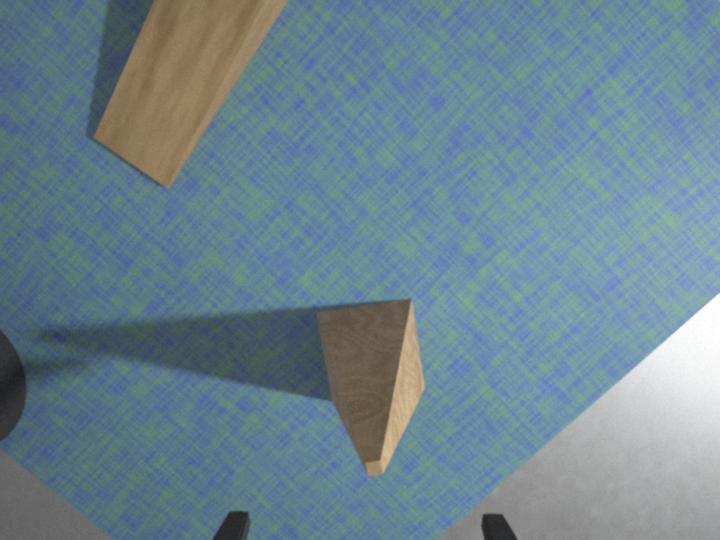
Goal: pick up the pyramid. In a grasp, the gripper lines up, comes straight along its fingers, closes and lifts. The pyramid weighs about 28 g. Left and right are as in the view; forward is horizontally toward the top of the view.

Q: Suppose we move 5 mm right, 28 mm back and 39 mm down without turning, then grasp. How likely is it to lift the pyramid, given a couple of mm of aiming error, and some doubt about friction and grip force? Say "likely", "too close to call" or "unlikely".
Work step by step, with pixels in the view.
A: Open fingertips: [297, 512] and [465, 513]
Their height above the table: 51 mm
Way in: clear.
Between the pads: nothing. They close 27 mm to the side of it.
Answer: unlikely

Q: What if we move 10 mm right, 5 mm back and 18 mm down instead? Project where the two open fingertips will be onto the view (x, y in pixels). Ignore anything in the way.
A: [302, 489] and [502, 490]

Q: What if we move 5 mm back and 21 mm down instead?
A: [268, 484] and [463, 486]

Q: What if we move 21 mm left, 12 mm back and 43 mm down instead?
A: [217, 459] and [383, 460]
